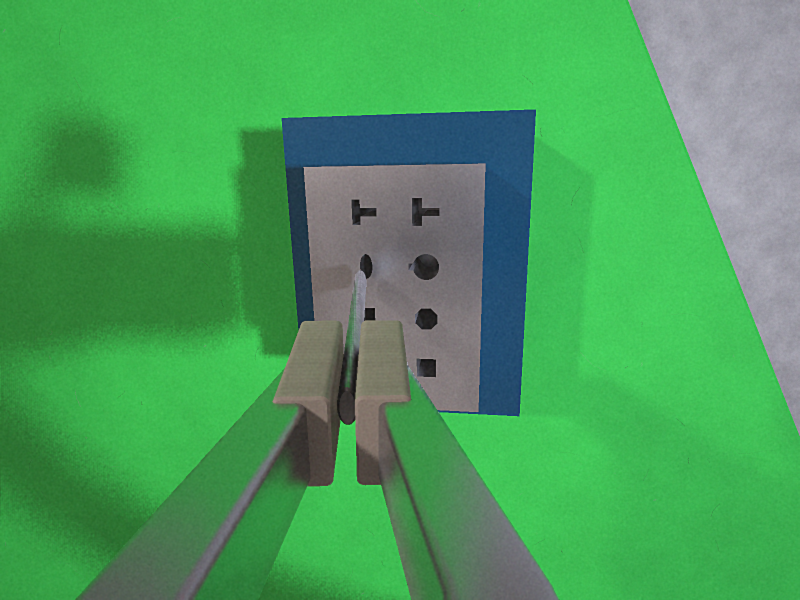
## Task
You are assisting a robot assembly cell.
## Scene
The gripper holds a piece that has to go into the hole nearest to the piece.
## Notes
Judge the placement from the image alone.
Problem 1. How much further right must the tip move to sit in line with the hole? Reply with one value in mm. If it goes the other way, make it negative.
0.0
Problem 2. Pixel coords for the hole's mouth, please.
(366,266)
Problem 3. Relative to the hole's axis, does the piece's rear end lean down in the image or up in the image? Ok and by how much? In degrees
5° down
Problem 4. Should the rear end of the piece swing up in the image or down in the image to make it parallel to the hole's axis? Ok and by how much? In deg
5° up
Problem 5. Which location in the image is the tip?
(360,282)
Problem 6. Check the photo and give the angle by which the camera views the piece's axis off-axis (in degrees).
19
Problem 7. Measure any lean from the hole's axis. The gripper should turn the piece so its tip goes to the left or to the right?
So the tip goes to the right.
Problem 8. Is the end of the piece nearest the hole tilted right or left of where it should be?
left
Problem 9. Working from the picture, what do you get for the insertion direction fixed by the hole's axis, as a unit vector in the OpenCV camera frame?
[0.14, -0.27, 0.95]
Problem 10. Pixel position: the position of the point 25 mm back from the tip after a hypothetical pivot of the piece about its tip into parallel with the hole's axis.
(343,300)
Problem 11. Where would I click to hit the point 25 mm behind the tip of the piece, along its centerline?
(357,307)
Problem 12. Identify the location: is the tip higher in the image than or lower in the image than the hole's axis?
Lower
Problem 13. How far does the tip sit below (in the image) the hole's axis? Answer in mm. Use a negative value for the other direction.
3.5
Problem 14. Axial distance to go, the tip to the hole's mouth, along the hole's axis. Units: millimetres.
10.7 mm
